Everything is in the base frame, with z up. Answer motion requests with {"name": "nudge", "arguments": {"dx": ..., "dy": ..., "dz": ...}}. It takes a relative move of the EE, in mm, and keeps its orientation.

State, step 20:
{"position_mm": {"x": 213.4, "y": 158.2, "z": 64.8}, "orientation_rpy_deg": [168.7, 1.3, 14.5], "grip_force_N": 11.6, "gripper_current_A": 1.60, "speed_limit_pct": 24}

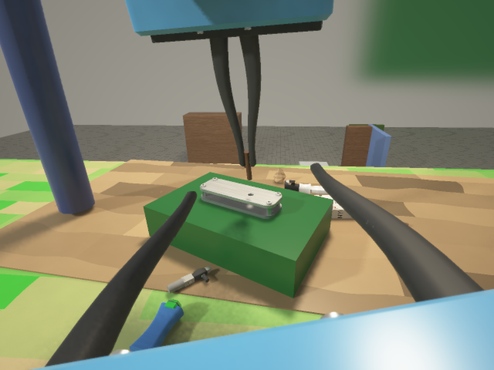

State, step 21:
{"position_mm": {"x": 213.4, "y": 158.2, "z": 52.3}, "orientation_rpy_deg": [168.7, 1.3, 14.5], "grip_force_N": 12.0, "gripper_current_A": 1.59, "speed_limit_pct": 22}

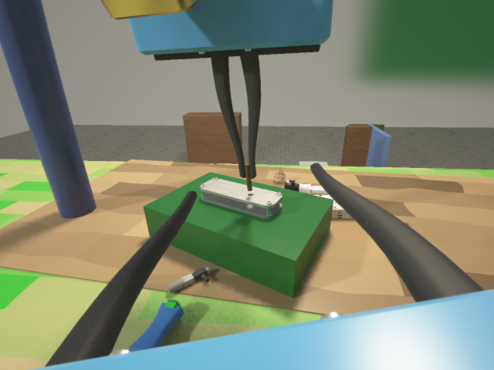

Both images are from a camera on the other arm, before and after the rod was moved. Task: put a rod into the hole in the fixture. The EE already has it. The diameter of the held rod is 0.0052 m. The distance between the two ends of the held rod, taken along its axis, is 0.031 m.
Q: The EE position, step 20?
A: {"x": 213.4, "y": 158.2, "z": 64.8}
